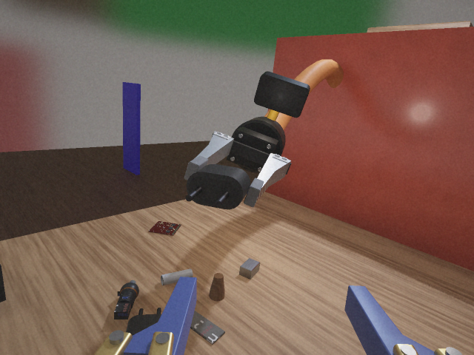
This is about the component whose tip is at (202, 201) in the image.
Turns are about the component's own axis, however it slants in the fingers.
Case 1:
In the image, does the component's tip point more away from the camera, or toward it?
Toward
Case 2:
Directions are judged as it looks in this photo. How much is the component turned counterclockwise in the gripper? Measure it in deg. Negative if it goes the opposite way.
14
